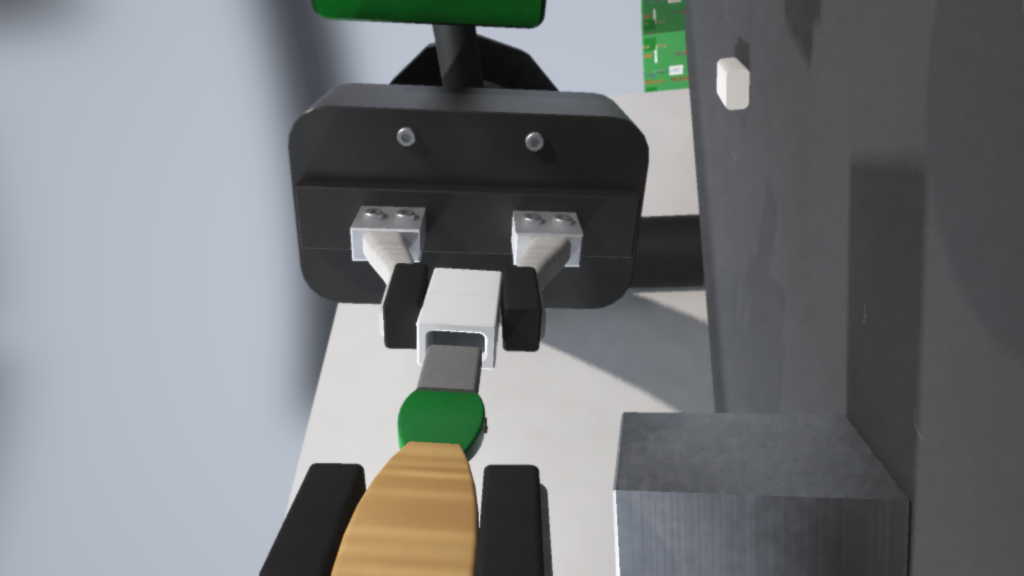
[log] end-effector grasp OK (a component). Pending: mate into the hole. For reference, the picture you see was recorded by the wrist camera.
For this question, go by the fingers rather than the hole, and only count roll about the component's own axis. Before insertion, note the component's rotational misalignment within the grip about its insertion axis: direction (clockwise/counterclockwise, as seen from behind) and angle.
Clockwise, 3°

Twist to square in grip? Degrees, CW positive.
-3°

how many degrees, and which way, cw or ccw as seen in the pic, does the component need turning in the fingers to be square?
3° ccw
